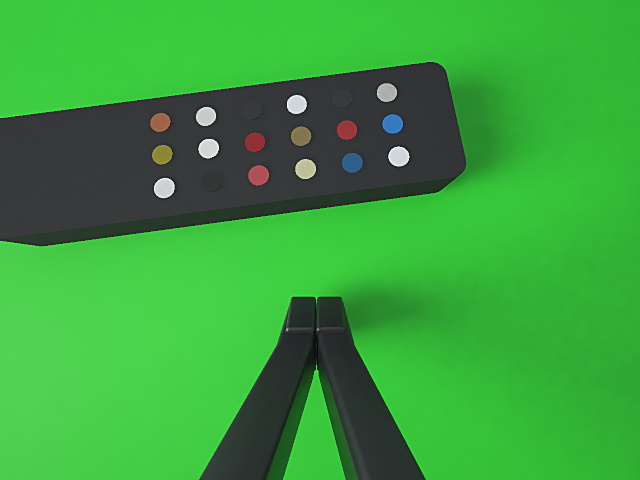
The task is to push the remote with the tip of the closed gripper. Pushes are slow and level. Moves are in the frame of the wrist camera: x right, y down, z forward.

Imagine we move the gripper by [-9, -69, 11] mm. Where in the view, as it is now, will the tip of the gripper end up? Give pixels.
[293, 132]

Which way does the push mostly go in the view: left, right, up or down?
up

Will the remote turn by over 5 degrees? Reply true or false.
true
